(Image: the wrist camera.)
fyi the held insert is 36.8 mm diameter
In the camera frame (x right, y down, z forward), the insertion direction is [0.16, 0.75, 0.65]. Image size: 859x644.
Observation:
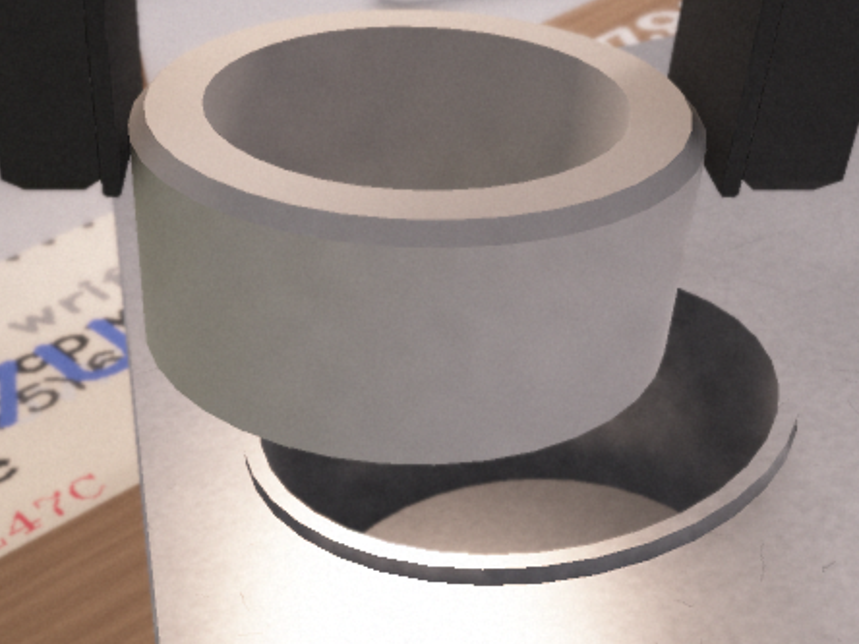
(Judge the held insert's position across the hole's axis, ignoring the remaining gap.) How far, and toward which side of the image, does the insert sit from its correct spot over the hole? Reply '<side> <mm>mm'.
left 7.2mm
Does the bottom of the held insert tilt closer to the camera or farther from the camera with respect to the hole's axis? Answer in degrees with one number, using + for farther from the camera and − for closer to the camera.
0
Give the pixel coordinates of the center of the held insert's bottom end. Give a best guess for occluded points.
[402, 313]
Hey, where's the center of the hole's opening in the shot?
[509, 391]
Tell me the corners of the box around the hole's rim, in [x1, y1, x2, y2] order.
[259, 267, 778, 554]
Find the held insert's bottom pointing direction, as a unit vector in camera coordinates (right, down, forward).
[0.00, 0.75, 0.66]
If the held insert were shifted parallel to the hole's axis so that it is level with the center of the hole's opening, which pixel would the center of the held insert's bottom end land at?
[412, 402]
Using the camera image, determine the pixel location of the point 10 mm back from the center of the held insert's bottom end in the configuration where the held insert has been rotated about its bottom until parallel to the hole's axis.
[386, 181]
